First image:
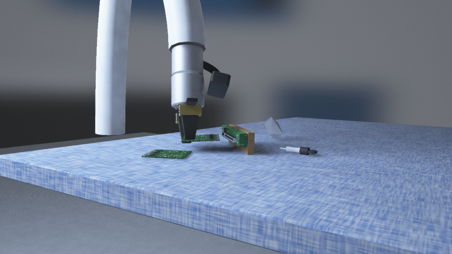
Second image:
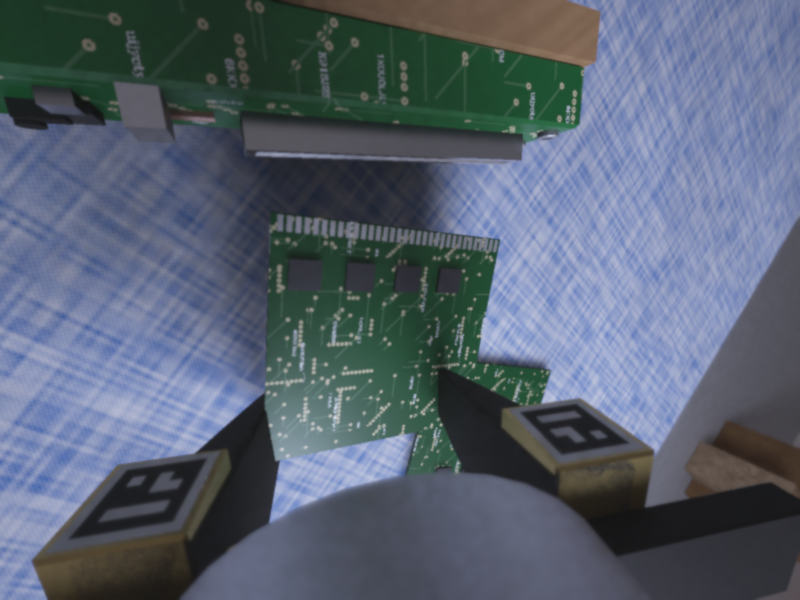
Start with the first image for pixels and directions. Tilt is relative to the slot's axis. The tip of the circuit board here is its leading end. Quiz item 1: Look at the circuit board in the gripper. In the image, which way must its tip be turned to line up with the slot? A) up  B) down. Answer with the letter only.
B
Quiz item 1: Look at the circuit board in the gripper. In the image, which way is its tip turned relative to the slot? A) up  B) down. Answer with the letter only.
A
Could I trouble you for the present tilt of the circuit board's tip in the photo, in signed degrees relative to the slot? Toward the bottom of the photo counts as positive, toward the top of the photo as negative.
-2°
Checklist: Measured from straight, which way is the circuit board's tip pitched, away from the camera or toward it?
The tip is pitched 9° toward the camera.
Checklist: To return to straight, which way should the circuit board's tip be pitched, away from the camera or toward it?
The tip should be pitched 9° away from the camera.
